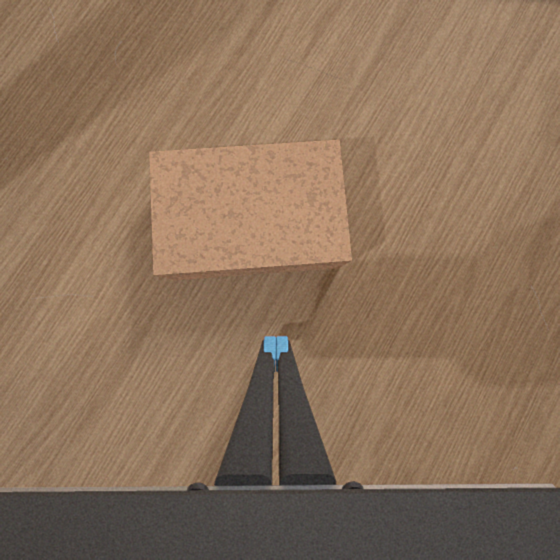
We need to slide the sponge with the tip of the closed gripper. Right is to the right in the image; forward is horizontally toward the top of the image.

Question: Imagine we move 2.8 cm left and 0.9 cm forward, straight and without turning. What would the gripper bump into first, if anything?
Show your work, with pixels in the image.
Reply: Path of the gripper's tip: (275, 342) to (226, 326)
Height above the table: 1.0 cm to 1.0 cm
Nothing is in the way.
Answer: Nothing

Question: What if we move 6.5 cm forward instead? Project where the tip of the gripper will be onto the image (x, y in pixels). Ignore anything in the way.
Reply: (276, 229)

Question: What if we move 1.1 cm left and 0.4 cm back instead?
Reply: (256, 349)
